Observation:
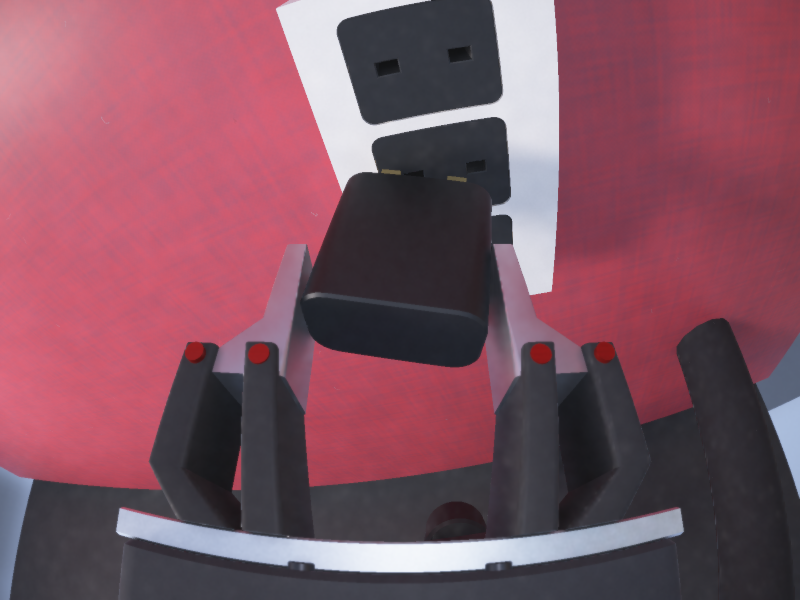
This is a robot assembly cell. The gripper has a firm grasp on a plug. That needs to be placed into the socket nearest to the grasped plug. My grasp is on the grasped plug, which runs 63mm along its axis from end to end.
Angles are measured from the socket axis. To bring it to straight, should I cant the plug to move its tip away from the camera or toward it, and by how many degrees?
Tip away from the camera, 3°
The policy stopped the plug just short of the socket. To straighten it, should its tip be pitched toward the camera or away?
Its tip should be pitched away from the camera.
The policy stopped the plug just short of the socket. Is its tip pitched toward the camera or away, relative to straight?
Its tip is pitched toward the camera.
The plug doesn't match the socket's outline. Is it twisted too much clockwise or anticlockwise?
clockwise
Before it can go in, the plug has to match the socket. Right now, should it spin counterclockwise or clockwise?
counterclockwise
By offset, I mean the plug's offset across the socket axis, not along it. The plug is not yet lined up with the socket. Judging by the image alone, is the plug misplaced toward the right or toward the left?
Toward the left
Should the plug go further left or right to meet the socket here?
right
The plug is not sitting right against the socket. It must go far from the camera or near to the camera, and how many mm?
Far from the camera, by 2.5 mm.
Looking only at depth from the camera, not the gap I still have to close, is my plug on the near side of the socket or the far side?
It's on the near side.
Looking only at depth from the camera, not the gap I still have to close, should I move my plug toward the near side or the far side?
Toward the far side.
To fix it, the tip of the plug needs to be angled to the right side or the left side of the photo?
It needs to be angled to the left side.
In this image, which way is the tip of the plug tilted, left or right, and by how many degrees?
Right, 12 degrees
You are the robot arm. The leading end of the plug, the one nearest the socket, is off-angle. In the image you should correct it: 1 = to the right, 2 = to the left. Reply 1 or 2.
2
